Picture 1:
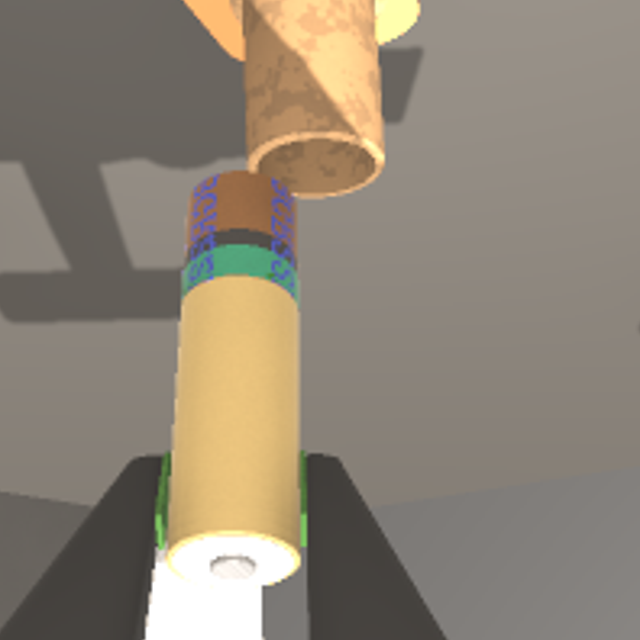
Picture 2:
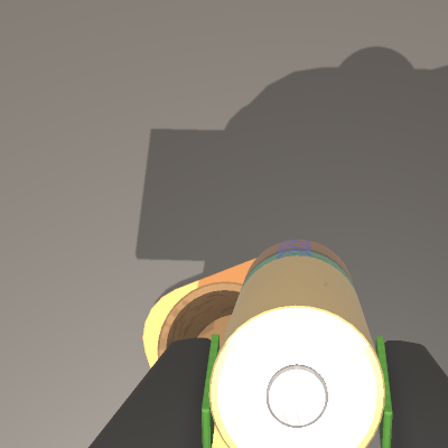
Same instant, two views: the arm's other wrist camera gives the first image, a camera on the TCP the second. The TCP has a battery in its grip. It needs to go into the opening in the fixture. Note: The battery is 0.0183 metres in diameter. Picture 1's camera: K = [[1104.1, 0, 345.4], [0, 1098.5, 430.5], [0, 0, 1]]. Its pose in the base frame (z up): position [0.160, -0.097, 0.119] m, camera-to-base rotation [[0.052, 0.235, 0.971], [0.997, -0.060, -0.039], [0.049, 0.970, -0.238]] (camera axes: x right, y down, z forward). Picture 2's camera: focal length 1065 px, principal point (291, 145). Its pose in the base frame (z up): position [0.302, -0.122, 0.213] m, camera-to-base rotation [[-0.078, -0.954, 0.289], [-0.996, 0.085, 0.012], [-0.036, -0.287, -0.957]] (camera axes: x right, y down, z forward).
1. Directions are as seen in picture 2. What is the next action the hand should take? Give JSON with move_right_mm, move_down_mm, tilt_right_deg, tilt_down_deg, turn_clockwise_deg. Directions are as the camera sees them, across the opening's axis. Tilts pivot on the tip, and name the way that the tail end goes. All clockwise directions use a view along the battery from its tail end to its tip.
{"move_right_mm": -12.4, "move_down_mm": 8.3, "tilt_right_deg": -1, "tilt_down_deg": -18, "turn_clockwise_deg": 0}

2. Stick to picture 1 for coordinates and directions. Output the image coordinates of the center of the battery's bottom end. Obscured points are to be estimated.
(242, 208)

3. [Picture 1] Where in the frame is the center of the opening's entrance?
(316, 168)

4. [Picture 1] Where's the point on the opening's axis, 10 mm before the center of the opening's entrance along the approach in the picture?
(319, 225)

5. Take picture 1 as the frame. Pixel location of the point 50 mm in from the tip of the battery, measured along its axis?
(235, 467)

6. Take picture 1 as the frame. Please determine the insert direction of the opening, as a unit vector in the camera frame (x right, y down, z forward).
[-0.05, -0.97, 0.24]

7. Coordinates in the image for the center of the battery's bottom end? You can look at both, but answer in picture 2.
(298, 294)

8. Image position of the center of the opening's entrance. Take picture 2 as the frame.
(223, 348)

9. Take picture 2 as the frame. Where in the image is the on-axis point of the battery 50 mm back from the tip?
(297, 362)

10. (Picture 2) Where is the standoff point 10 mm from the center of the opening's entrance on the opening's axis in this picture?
(217, 341)

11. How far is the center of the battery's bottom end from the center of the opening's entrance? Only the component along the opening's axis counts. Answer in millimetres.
2.7 mm

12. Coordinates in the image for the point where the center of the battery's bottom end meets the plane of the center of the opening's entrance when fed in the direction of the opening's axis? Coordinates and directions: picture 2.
(298, 297)

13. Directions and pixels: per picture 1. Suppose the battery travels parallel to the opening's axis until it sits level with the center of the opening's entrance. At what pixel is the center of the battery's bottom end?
(242, 193)
